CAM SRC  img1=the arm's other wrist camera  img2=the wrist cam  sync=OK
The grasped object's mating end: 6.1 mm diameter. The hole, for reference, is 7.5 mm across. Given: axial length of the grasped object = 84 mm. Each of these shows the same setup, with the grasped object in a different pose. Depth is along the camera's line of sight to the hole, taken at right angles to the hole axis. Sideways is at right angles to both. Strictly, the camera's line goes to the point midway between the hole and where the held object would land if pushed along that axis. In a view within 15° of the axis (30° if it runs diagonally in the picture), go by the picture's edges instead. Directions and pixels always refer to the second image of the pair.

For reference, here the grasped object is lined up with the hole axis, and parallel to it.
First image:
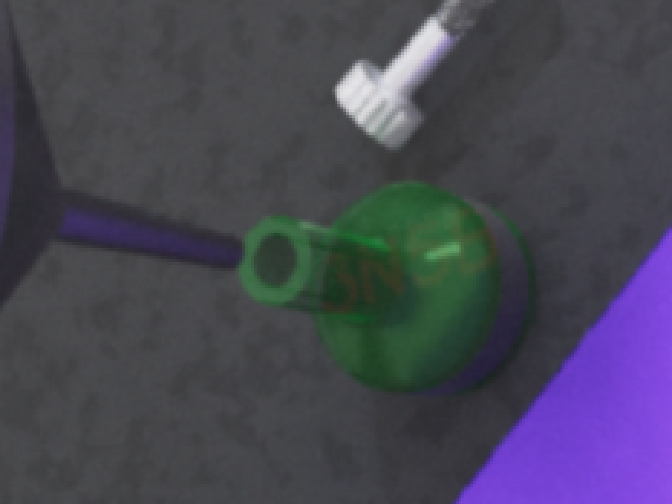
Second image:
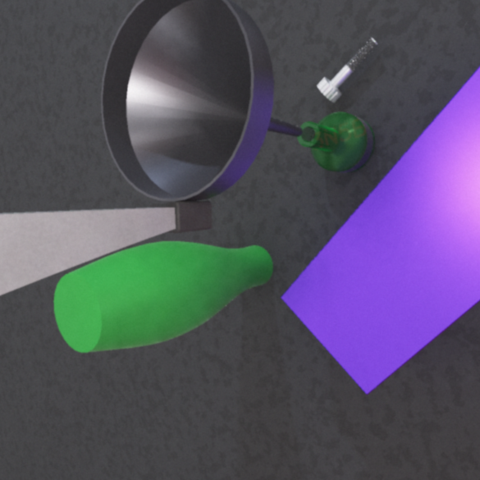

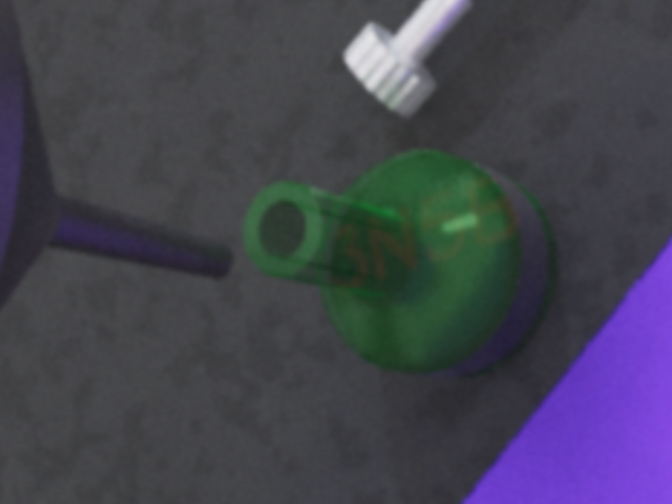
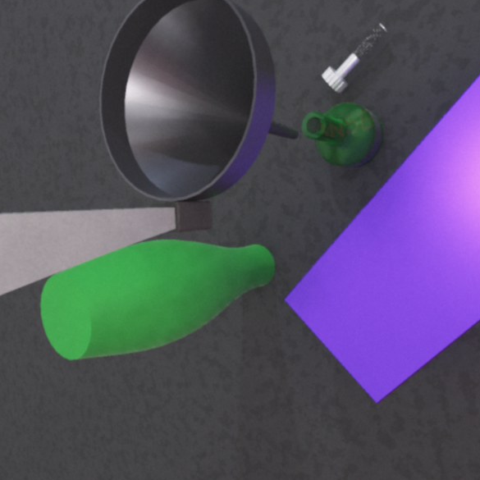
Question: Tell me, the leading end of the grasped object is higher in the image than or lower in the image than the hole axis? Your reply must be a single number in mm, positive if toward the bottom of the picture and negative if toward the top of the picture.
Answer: 6.3

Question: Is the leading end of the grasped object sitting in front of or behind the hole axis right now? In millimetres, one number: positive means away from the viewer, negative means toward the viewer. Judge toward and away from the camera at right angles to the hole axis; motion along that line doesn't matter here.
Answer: 8.2
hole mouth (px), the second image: (313, 125)

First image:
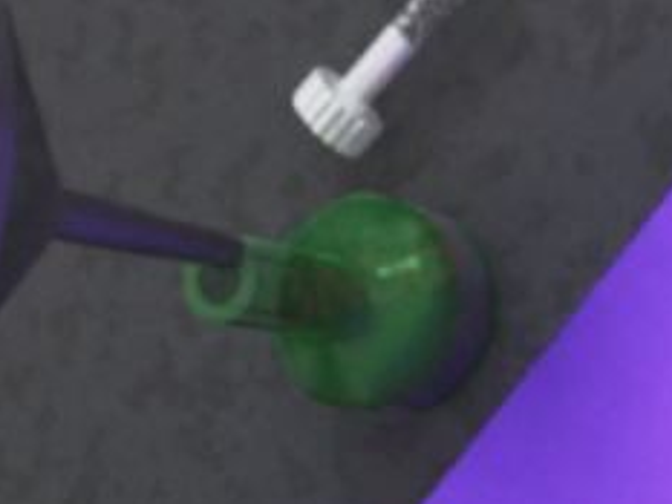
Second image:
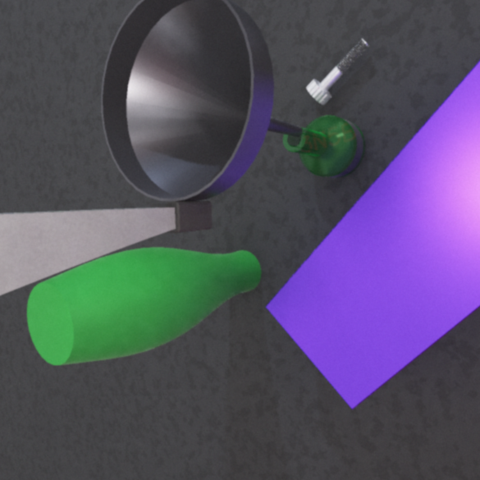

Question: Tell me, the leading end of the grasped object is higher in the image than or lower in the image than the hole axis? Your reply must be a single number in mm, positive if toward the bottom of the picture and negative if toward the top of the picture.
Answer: -3.7

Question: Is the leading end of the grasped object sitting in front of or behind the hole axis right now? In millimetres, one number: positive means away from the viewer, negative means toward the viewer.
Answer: -1.1
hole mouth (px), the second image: (294, 138)

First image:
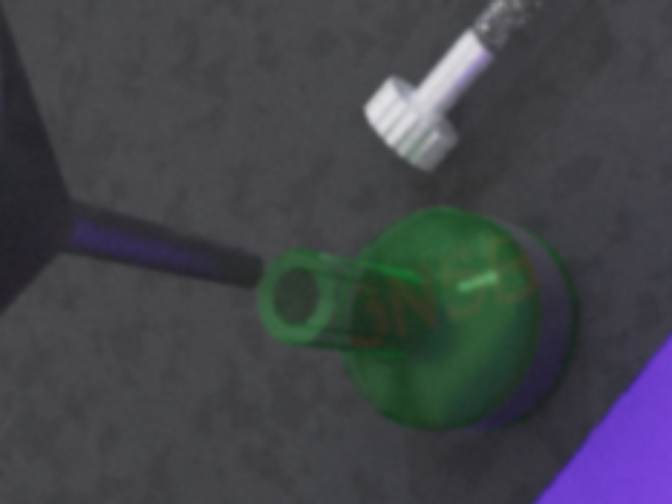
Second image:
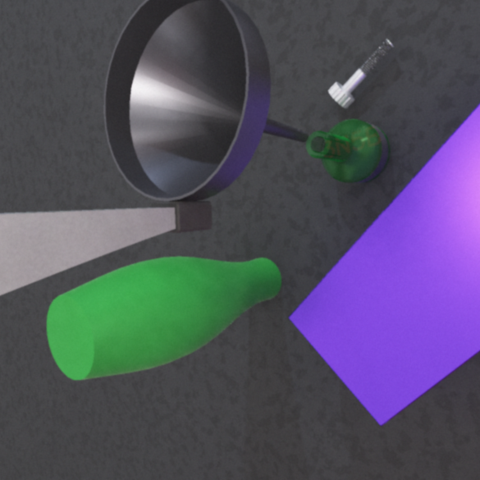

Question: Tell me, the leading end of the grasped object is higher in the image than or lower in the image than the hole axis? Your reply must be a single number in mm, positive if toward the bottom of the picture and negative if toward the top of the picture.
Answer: -2.0

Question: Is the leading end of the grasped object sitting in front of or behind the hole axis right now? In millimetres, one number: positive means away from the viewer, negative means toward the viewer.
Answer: 8.0
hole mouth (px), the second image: (317, 144)
